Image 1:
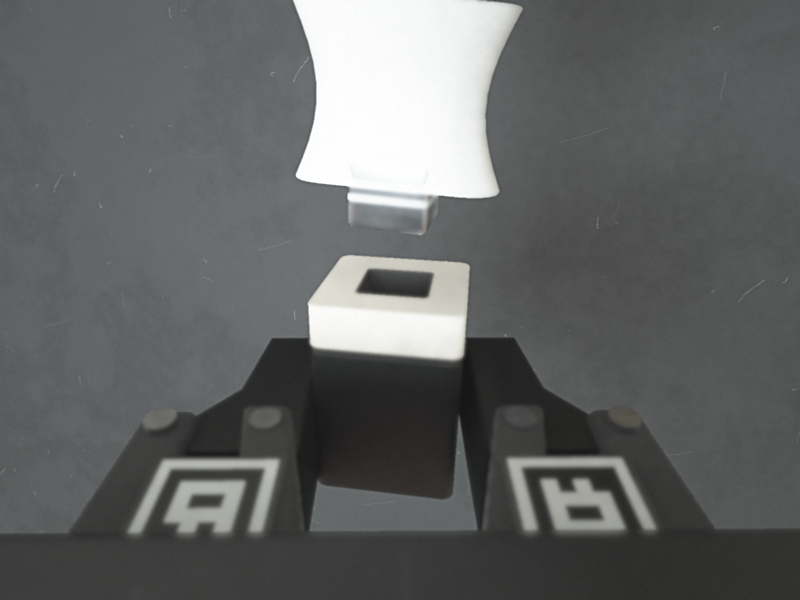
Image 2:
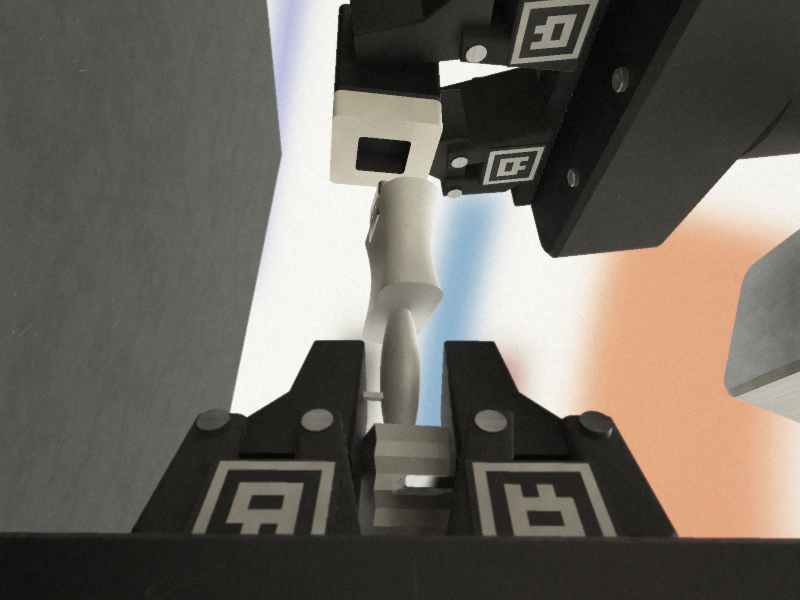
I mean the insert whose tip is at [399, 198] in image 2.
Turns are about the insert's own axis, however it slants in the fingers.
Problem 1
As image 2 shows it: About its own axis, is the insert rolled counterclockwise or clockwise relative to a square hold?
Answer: Clockwise
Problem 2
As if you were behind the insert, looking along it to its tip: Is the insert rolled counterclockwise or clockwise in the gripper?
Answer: Clockwise
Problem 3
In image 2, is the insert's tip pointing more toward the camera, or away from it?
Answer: Away
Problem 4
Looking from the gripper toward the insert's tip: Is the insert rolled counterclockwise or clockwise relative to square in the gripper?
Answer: Clockwise
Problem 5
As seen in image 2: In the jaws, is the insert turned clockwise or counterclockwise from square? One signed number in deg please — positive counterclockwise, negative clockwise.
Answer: -13
